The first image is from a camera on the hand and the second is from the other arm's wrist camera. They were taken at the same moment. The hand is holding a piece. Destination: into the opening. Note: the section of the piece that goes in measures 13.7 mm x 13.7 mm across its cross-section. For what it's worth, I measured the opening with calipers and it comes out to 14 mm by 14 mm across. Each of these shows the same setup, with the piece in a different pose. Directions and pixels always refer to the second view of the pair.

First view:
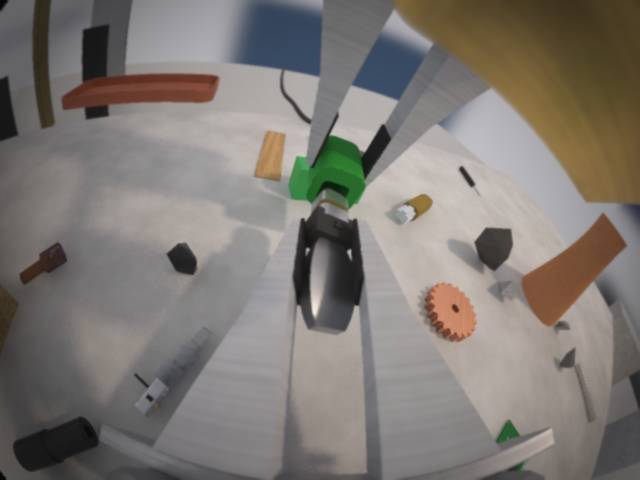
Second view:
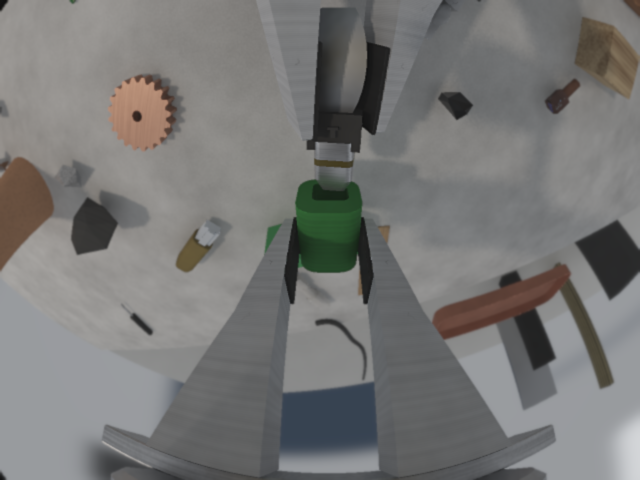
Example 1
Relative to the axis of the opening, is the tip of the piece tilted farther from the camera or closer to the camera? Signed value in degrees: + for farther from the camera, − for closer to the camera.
0

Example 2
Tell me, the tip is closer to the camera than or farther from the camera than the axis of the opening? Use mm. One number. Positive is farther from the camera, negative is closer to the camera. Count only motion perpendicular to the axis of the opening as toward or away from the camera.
0

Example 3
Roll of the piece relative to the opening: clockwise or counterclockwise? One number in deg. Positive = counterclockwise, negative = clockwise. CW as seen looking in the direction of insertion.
-8

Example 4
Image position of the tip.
(334, 185)

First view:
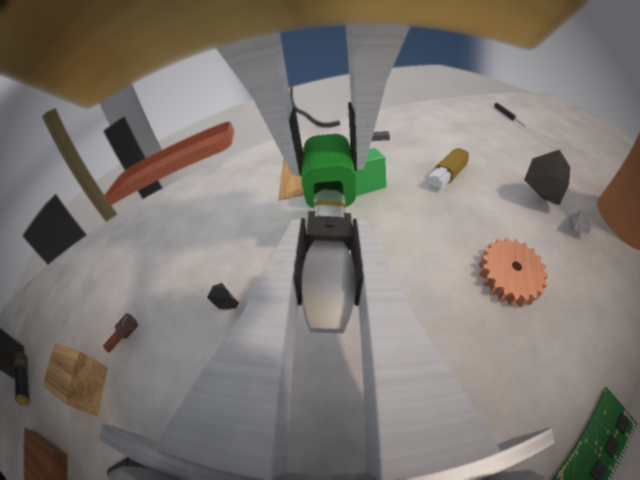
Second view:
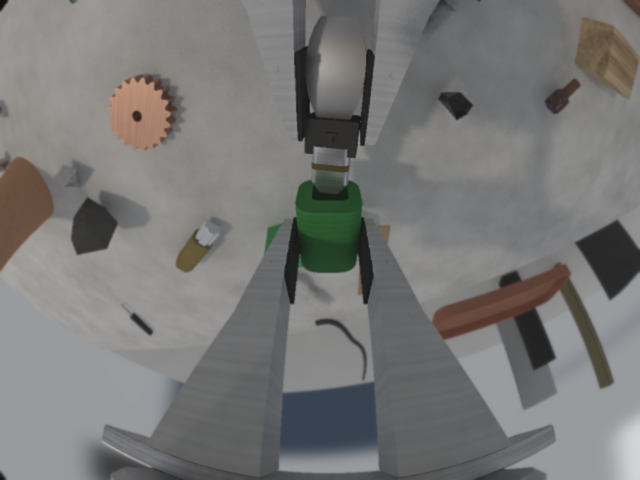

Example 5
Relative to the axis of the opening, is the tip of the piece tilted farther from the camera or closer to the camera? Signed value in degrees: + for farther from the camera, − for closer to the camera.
0

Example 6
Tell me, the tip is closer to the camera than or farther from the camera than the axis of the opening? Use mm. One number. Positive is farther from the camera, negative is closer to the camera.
2

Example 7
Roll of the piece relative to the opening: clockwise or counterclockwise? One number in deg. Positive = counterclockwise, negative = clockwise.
-9

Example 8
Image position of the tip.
(330, 188)

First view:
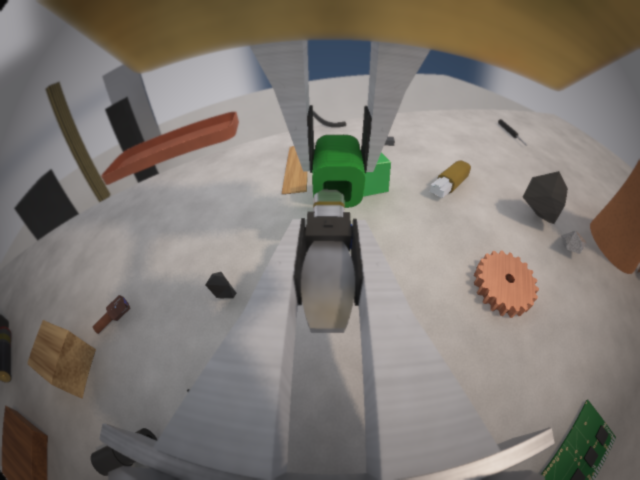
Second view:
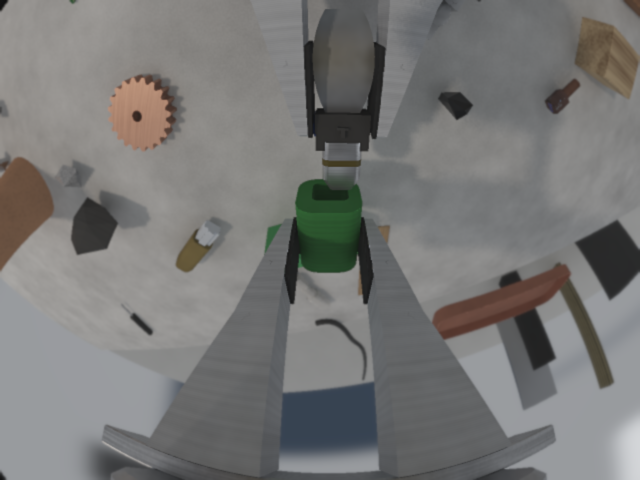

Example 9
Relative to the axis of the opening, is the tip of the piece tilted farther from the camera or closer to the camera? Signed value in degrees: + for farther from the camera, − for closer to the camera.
0

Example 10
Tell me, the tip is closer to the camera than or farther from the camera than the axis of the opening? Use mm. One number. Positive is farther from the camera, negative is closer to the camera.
1

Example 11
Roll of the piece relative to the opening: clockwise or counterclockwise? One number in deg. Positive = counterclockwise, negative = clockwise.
-1

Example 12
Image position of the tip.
(340, 184)

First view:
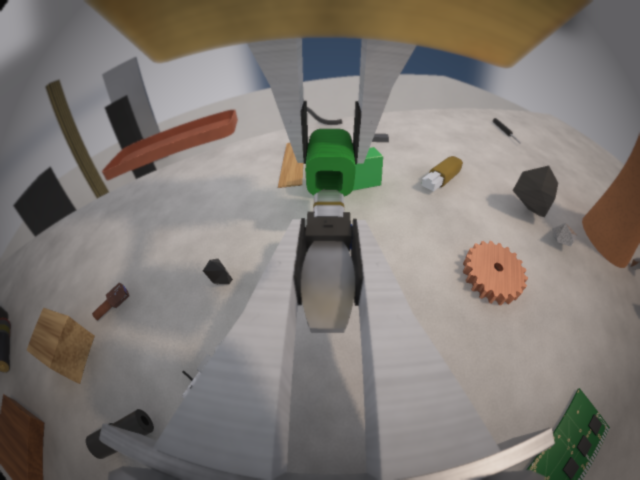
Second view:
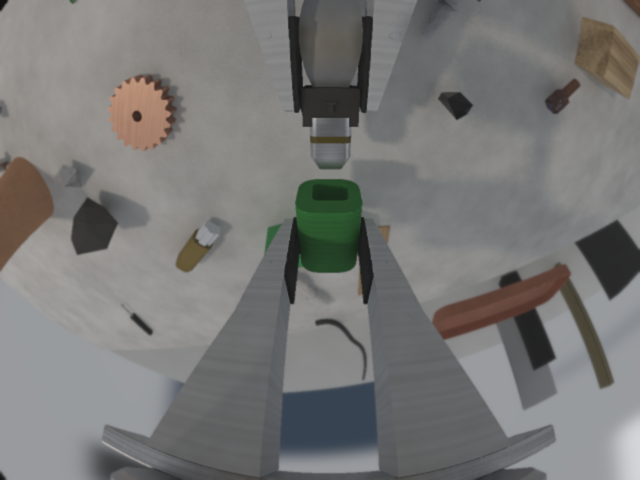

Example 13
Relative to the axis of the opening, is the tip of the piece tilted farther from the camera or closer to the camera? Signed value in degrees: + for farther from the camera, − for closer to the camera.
0

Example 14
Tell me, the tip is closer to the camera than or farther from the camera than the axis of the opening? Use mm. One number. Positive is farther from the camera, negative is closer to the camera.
0

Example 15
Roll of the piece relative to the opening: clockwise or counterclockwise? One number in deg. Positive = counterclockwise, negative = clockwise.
0

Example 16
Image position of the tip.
(330, 164)
